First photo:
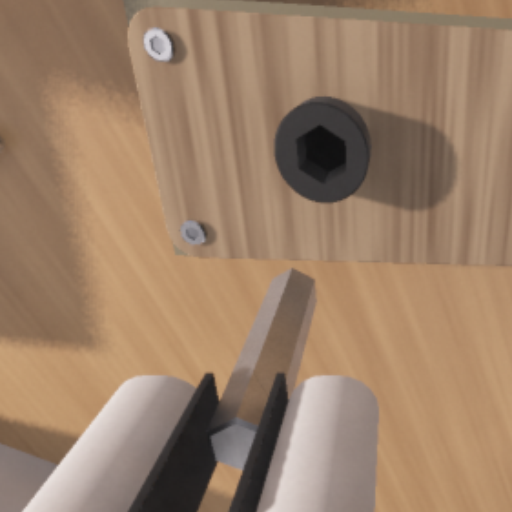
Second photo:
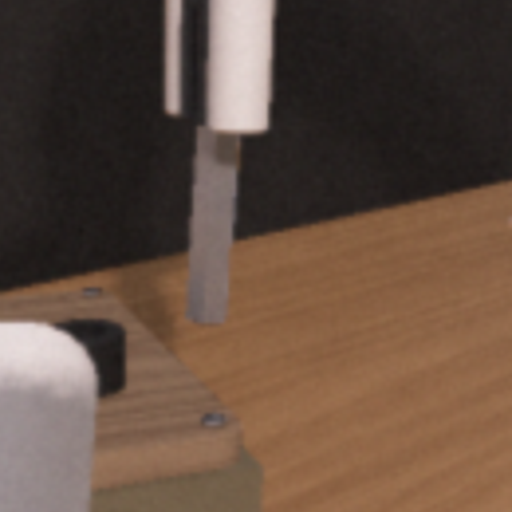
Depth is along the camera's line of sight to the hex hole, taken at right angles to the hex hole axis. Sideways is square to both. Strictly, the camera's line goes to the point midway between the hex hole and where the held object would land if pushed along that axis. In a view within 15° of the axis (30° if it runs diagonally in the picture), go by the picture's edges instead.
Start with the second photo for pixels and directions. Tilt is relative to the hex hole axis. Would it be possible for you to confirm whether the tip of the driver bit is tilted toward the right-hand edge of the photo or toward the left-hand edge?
It is tilted toward the left-hand edge.
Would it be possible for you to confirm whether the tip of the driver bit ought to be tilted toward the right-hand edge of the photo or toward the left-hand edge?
It ought to be tilted toward the right-hand edge.
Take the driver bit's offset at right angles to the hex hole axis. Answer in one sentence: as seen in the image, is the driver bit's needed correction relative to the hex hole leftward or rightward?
Its needed correction is leftward.
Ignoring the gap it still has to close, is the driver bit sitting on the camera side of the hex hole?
No
